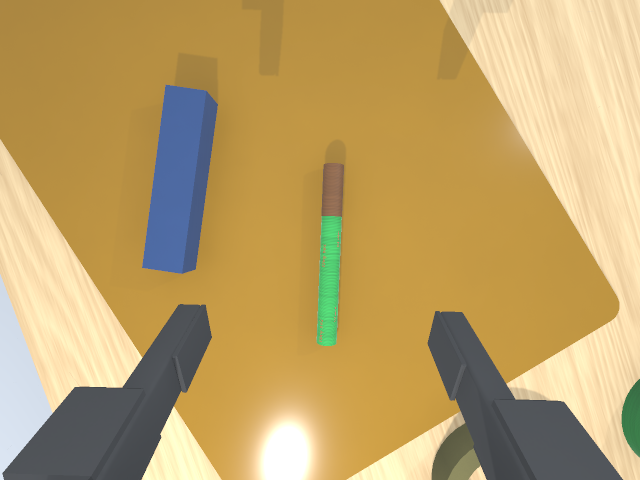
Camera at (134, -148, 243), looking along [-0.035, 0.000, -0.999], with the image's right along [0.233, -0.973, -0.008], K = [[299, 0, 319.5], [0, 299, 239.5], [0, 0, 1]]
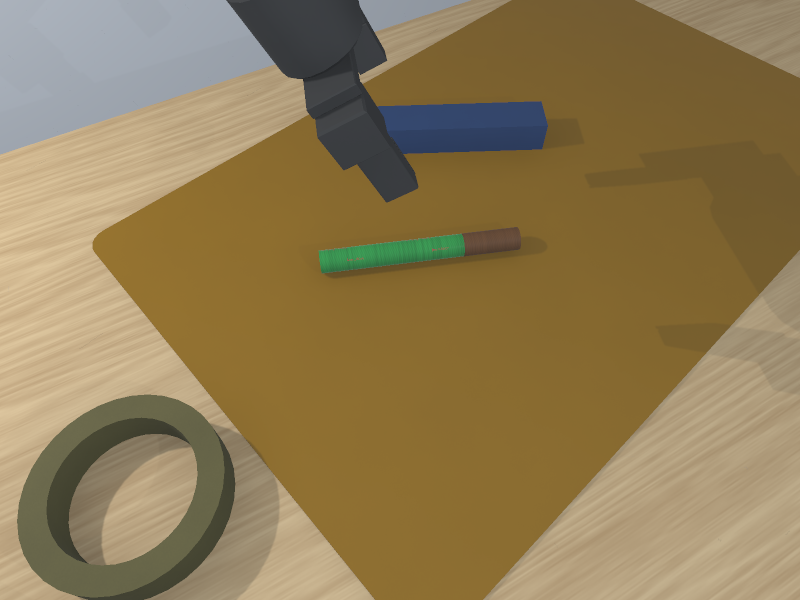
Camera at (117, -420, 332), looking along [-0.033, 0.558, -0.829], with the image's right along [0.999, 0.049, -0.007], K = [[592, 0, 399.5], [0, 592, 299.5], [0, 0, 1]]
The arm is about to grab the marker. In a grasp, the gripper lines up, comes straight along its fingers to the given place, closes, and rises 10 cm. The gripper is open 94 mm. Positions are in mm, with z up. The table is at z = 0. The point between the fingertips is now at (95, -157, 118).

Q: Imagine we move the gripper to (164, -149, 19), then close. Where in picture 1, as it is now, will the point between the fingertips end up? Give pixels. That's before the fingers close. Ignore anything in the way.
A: (333, 190)

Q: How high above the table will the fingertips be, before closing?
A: 19 mm

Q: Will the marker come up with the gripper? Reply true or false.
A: false
